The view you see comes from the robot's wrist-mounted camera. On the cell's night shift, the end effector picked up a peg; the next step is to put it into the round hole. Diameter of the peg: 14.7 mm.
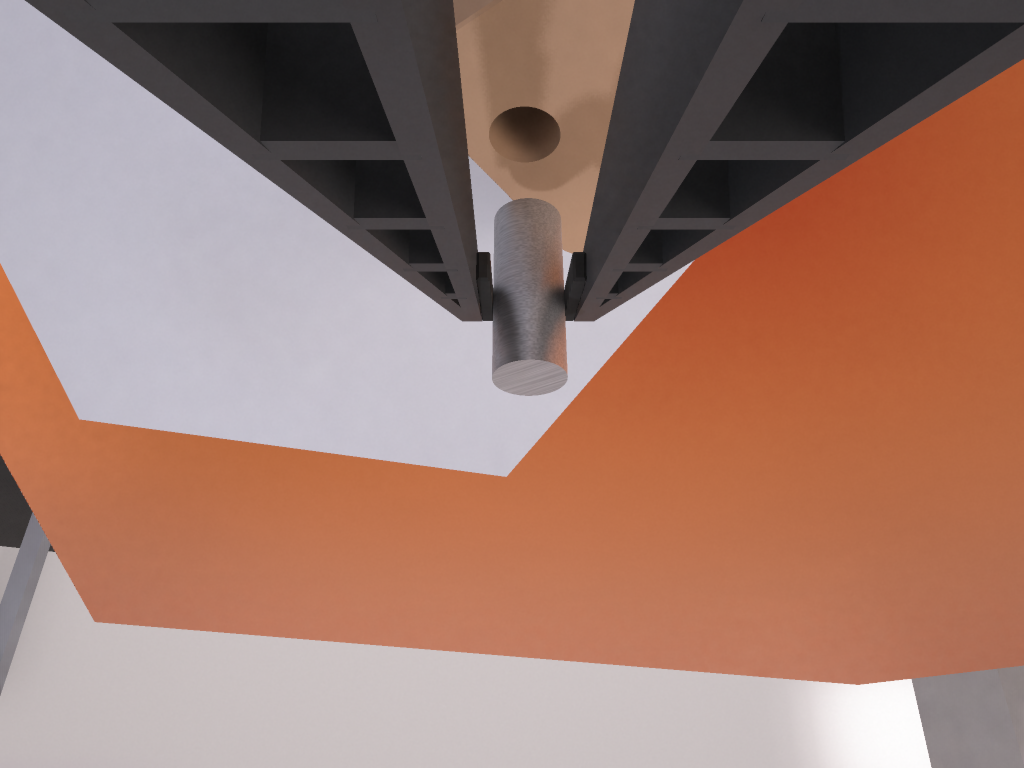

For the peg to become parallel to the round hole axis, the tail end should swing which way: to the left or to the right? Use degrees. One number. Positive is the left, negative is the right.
1
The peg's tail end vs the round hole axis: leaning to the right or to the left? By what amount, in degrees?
1° right
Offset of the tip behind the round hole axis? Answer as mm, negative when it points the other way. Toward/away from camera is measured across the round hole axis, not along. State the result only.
13
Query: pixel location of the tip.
(527, 221)
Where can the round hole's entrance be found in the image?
(524, 135)
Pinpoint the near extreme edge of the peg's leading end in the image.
(528, 198)
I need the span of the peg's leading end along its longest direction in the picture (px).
67
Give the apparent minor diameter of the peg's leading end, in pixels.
44
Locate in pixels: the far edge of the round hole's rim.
(524, 162)
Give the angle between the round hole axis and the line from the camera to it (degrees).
43
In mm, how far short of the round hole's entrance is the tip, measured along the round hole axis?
12 mm
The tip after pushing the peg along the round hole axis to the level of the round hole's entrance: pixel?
(528, 179)
